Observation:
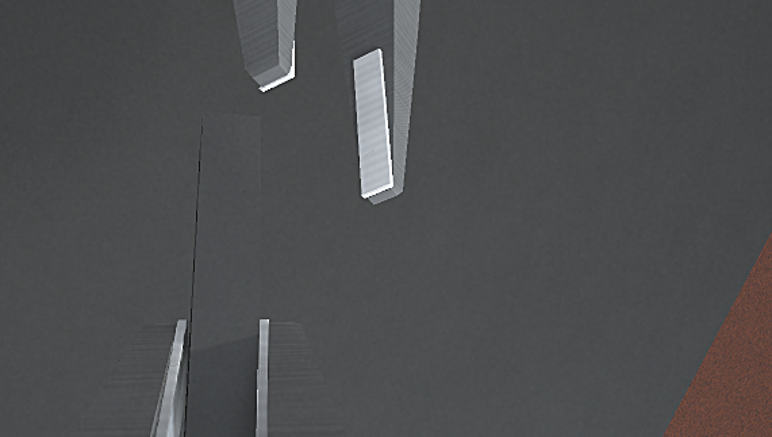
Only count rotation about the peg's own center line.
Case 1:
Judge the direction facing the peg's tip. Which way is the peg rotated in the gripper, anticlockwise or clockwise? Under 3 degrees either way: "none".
Anticlockwise
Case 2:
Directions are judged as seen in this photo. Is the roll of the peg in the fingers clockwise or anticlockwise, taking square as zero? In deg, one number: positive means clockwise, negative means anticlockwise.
8
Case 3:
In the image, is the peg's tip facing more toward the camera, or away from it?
Away
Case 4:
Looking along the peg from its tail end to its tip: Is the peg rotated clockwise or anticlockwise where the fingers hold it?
Clockwise
